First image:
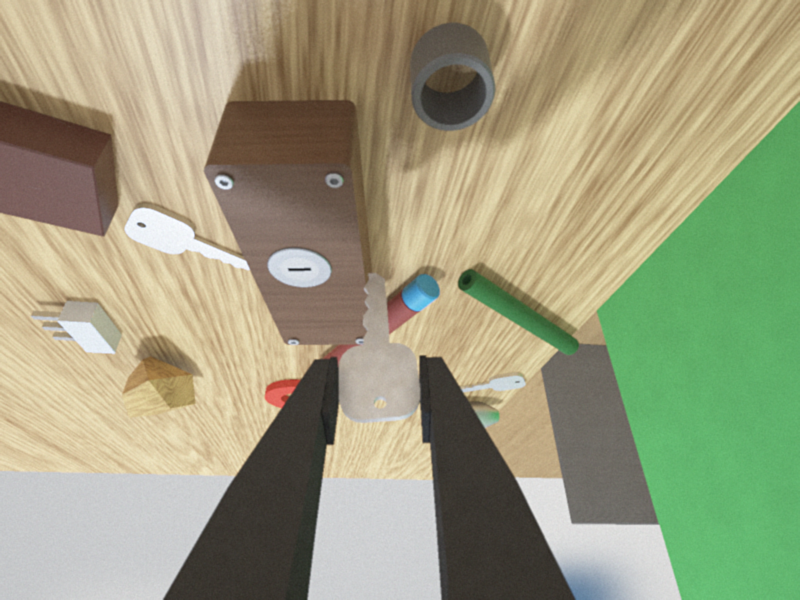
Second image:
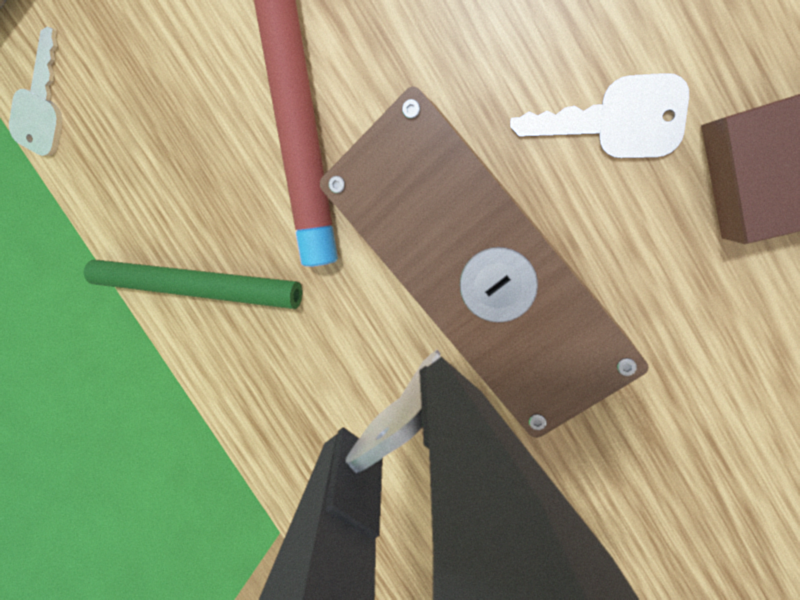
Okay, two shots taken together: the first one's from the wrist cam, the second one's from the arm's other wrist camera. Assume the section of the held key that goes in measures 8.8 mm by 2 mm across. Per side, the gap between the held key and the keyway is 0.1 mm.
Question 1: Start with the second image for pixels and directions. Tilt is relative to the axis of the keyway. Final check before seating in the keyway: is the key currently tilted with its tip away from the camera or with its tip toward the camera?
It is tilted with its tip 4° toward the camera.
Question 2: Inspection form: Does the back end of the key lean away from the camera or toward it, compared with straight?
The back end leans 4° away from the camera.
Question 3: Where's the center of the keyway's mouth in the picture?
(497, 285)
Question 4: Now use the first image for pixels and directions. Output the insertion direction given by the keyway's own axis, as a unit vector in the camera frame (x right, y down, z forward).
[-0.01, -0.84, 0.55]
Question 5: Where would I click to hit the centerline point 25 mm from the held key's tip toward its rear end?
(376, 333)
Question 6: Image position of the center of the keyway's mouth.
(299, 269)
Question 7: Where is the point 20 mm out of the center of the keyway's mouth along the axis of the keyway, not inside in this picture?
(293, 313)
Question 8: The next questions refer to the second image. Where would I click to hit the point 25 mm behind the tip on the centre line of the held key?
(415, 388)
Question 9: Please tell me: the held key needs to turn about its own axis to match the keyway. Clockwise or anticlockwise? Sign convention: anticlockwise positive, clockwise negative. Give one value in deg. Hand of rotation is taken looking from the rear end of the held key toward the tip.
0
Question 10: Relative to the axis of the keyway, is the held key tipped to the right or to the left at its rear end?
Left
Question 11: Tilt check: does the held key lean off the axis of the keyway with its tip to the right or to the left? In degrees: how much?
2° right
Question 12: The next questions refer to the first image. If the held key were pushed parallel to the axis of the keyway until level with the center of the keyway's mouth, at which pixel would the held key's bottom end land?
(372, 261)
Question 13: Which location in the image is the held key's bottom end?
(372, 274)
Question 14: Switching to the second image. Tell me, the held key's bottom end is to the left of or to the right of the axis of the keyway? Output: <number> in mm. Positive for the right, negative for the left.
-11
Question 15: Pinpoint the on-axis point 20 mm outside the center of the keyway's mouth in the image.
(494, 300)
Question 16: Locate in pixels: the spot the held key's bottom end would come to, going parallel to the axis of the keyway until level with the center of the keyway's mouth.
(439, 347)
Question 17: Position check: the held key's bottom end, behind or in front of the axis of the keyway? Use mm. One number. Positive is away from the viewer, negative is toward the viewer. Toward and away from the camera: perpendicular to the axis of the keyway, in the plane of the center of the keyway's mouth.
27
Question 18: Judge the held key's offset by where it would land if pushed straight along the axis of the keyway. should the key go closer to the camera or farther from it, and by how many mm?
closer to the camera, 27 mm
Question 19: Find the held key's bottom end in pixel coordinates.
(436, 353)
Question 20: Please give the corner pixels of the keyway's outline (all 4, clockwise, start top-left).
(484, 291), (506, 274), (511, 279), (488, 297)
